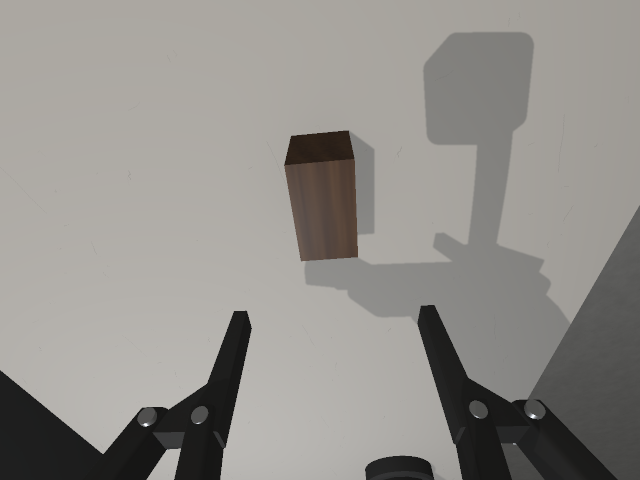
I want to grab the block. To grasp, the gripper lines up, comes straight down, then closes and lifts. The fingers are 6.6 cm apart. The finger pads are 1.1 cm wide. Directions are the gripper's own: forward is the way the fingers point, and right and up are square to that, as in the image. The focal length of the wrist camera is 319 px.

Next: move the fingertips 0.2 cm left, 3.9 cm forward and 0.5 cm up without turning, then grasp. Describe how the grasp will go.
The fingers miss it, and close on air.
